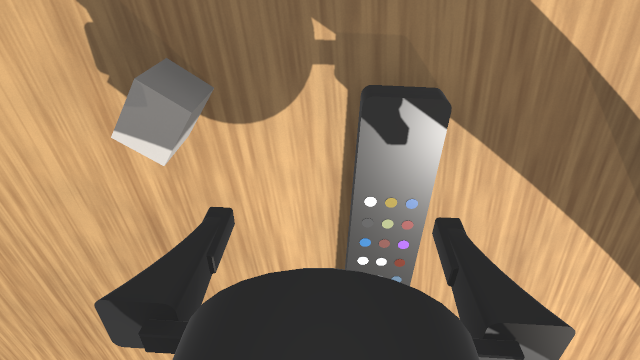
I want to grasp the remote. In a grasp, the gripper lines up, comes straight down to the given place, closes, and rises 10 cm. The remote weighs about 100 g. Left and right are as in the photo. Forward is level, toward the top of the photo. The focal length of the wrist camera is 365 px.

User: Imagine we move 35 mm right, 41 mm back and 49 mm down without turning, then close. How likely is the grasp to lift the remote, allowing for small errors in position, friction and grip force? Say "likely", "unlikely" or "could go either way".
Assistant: could go either way

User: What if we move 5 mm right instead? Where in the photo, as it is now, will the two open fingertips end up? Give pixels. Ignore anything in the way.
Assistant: (245, 216) and (445, 226)

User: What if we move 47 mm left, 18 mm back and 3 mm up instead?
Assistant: (140, 246) and (326, 256)

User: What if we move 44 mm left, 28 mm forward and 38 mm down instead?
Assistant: (159, 122) and (336, 128)
